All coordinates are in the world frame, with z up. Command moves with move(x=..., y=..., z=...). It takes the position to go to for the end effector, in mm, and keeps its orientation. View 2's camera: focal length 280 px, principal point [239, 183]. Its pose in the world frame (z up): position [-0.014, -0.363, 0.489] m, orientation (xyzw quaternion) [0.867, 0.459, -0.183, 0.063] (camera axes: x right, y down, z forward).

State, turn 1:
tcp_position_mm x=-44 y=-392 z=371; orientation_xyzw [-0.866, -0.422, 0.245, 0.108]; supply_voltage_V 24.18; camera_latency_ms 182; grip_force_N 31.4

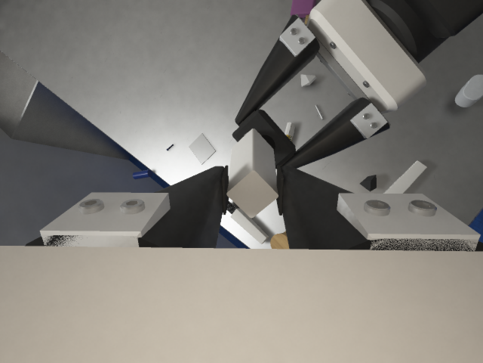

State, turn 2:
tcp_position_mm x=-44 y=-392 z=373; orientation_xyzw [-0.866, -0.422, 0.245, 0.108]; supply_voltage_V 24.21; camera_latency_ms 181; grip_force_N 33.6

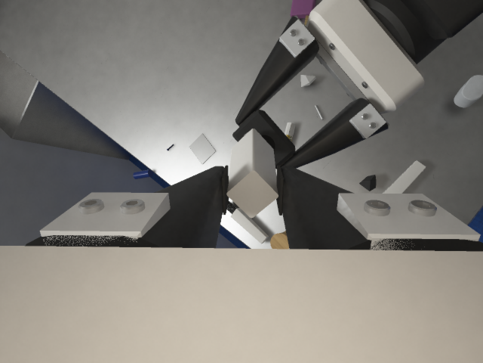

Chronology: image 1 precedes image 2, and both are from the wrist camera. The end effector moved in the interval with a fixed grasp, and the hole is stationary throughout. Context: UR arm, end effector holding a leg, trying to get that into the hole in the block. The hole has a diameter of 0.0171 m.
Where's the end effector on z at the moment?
373

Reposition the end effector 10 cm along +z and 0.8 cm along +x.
move(x=-36, y=-392, z=473)
